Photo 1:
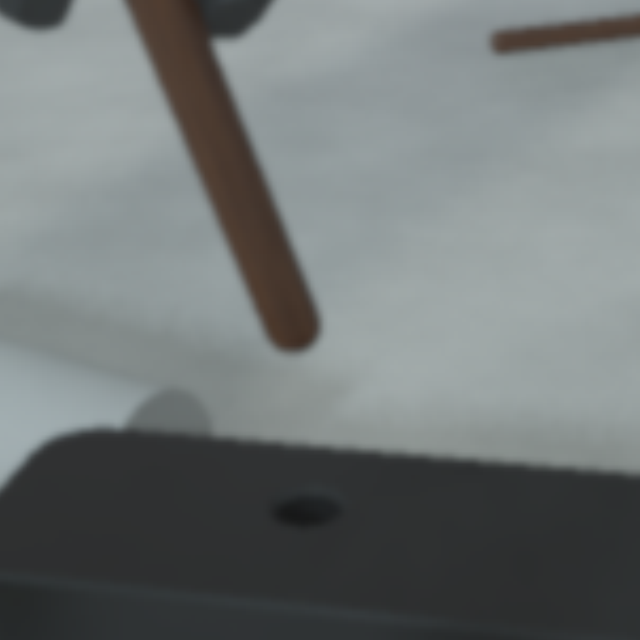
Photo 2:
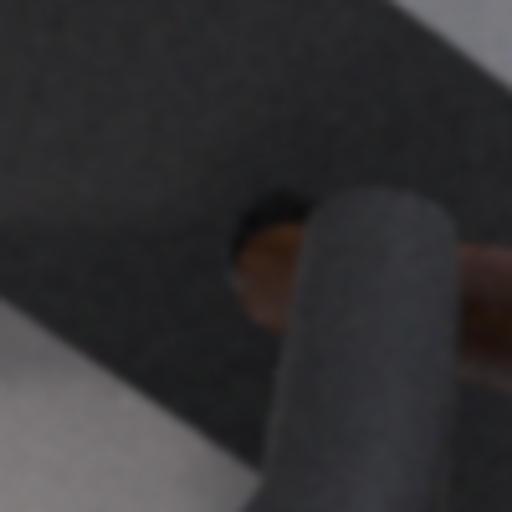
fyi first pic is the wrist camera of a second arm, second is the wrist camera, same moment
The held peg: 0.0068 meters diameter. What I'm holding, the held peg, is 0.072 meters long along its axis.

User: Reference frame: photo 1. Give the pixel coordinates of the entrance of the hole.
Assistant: [307, 505]
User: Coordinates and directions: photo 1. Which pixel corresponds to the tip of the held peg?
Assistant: [302, 348]
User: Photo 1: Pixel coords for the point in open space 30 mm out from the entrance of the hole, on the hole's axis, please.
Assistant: [288, 276]
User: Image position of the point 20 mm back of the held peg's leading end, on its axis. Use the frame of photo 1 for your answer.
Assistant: [240, 197]
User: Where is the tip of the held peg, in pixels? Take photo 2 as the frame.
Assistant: [274, 275]
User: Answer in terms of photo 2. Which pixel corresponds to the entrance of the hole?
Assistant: [282, 250]
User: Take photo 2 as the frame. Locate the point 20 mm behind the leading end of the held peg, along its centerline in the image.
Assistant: [380, 295]
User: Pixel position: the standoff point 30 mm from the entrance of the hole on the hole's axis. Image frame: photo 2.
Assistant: [297, 271]
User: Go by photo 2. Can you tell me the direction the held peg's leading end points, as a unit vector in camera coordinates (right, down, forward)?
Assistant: [-0.42, -0.08, 0.91]
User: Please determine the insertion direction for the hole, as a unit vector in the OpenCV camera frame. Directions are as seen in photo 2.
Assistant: [-0.15, -0.08, 0.99]
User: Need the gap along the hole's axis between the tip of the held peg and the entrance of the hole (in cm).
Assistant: 2.05
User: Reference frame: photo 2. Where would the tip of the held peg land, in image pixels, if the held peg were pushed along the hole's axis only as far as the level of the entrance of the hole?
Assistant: [266, 260]
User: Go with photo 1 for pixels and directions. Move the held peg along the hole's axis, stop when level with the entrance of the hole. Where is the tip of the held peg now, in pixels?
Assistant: [314, 500]
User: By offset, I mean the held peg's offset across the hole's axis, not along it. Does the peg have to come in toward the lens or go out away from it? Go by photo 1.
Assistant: in
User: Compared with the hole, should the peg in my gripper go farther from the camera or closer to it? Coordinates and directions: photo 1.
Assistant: It should go closer to the camera.
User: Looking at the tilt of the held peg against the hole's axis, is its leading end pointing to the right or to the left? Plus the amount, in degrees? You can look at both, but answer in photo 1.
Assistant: 15.4° right
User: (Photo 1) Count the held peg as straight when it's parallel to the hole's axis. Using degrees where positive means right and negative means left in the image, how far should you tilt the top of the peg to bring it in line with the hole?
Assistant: 15.4°
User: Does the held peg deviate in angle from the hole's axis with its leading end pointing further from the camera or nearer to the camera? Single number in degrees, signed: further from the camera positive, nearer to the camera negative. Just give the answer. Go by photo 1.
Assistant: 4.4
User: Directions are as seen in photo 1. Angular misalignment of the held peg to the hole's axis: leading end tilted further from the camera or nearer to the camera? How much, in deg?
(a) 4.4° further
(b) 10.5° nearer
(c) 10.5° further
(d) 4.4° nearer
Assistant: a
